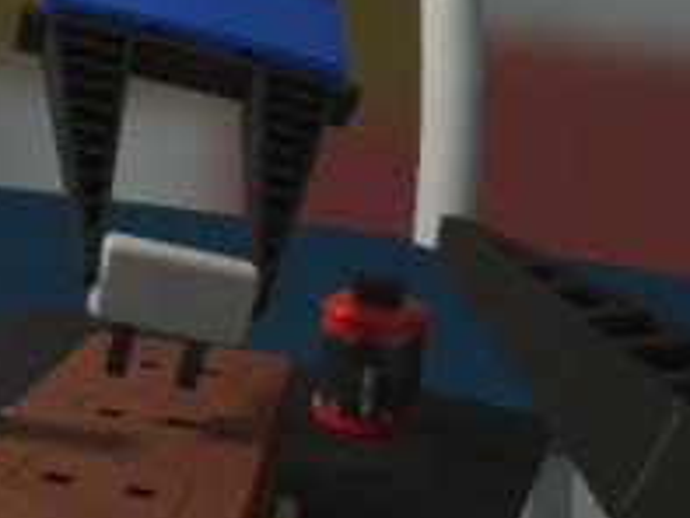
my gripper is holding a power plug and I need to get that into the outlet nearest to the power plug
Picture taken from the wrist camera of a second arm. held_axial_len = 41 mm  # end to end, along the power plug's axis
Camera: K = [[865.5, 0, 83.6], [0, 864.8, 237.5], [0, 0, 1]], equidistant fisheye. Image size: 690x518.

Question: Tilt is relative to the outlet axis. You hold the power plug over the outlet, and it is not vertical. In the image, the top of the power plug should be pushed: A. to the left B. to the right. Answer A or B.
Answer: A
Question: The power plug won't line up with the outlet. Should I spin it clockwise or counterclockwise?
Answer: Spin it 20° clockwise.
